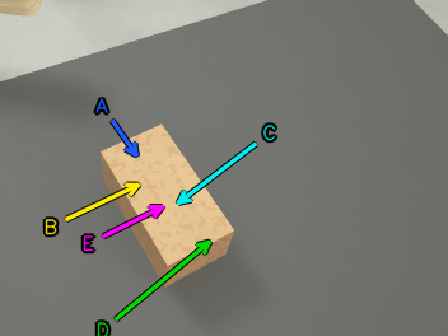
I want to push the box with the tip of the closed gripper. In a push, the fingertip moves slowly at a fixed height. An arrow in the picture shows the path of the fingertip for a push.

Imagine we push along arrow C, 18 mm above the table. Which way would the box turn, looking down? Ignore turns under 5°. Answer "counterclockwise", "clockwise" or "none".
clockwise
